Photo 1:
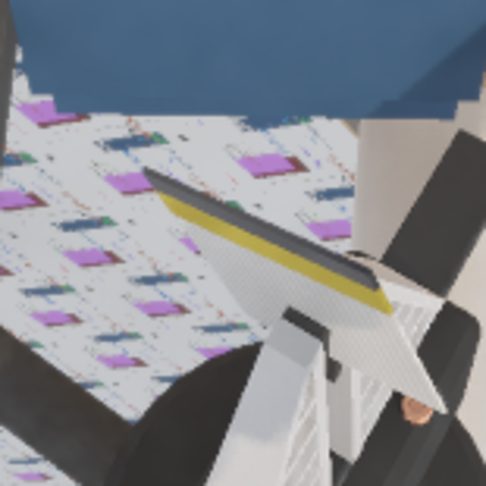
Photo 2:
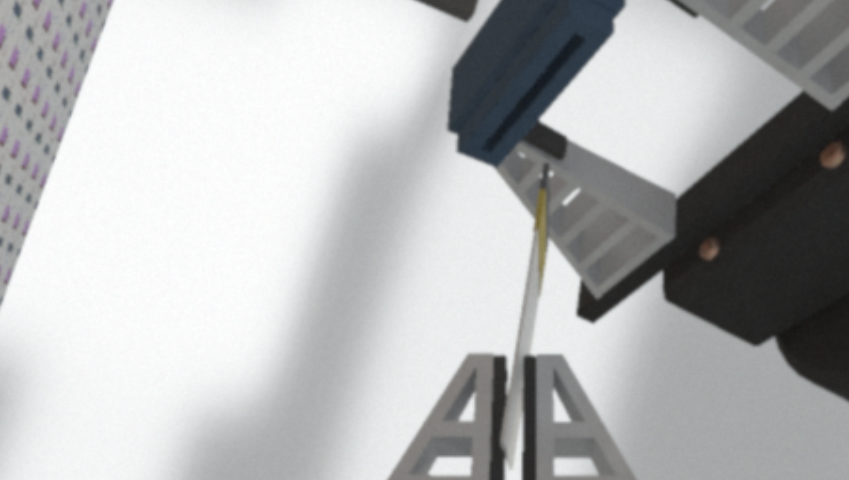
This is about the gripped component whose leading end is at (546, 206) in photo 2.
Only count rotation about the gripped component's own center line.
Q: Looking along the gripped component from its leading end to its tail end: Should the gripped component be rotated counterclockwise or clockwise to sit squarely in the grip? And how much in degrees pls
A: counterclockwise, 1°
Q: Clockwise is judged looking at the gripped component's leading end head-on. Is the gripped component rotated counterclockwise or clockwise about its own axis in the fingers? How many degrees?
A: clockwise, 1°
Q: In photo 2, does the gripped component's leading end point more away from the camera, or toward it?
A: away
